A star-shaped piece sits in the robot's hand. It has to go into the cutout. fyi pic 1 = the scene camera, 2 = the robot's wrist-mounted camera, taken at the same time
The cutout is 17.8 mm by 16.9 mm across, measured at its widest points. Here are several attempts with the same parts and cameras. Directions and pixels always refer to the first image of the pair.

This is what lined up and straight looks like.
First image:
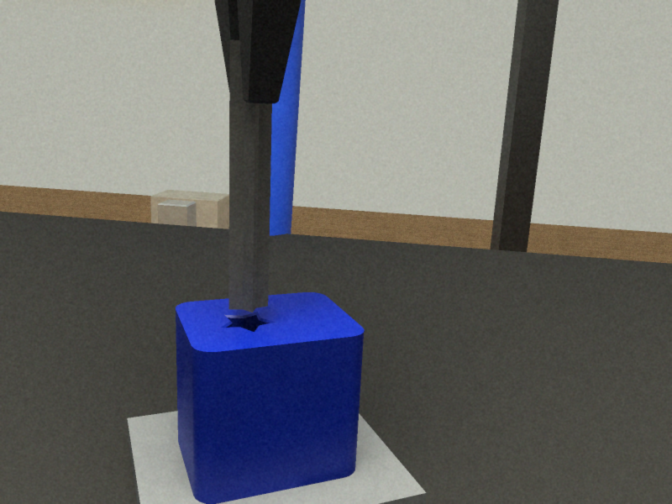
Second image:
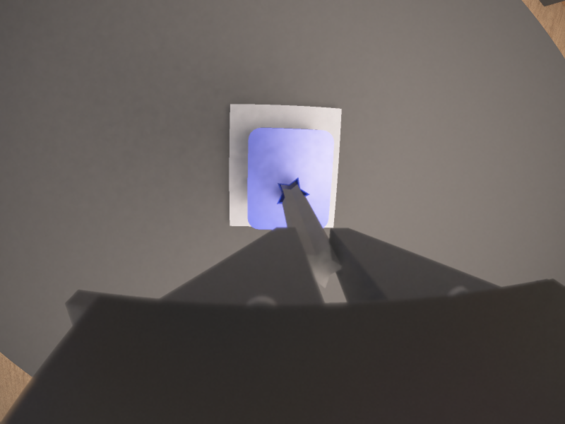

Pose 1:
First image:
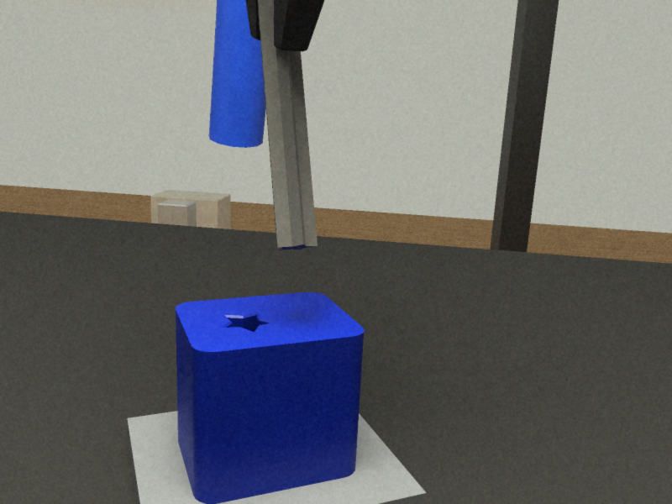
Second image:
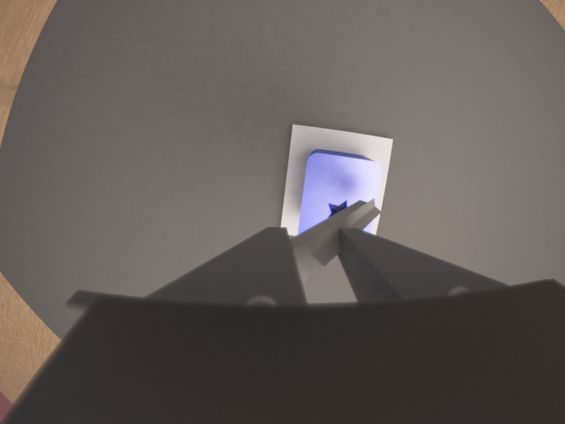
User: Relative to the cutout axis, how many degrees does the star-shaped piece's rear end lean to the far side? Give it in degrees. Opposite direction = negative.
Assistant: 21

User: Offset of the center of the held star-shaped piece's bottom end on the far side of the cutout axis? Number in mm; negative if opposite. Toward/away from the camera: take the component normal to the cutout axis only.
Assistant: -8.9

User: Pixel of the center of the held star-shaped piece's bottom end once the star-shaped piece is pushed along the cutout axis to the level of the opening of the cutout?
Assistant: (292, 331)

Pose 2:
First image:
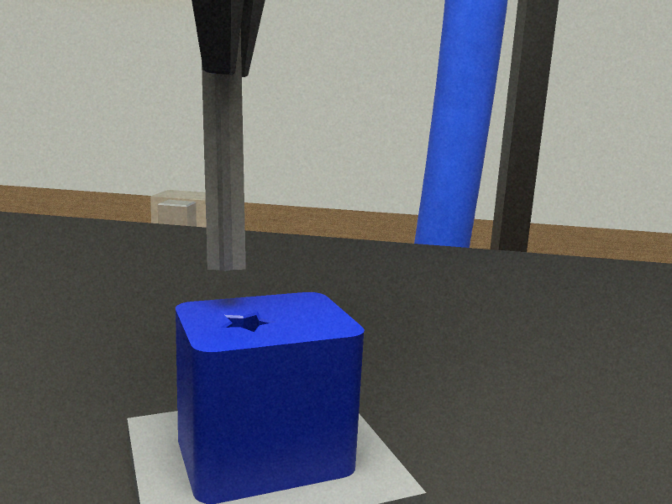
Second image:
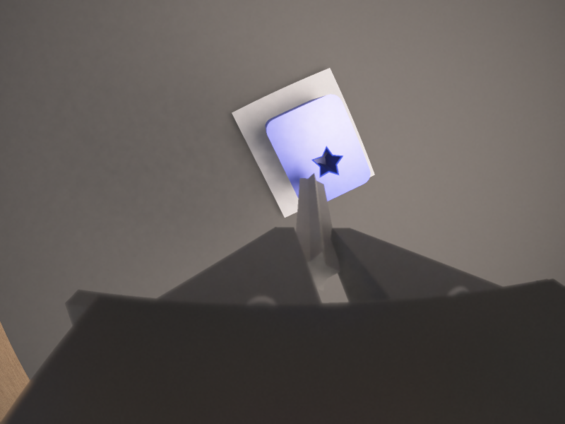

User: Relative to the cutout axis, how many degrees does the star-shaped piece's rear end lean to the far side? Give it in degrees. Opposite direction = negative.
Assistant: 9

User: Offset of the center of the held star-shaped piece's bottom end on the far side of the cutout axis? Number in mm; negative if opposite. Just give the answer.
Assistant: 15.0

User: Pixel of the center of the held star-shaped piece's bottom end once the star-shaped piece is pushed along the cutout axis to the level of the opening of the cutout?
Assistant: (227, 307)

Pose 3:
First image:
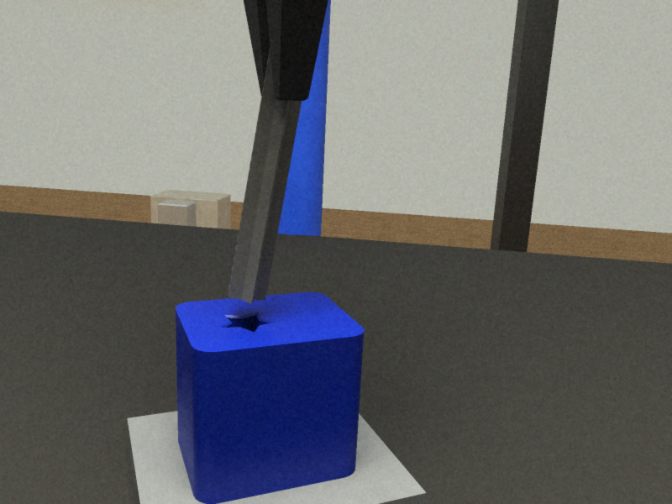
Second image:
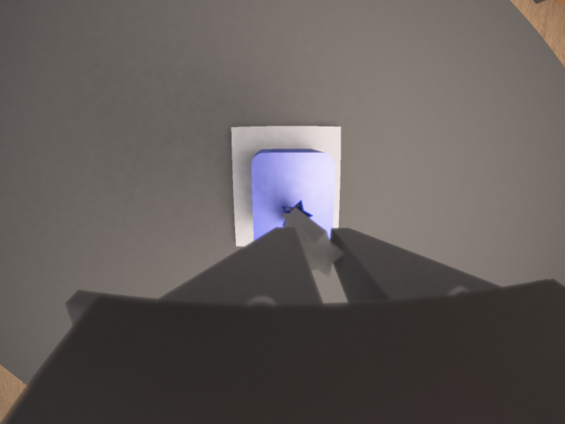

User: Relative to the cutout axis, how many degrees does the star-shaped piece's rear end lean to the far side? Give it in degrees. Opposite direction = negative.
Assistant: 2

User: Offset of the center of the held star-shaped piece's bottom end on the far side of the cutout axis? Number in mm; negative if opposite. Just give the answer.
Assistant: 2.8

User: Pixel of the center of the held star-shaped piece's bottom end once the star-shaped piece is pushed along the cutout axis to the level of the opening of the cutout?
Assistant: (244, 318)
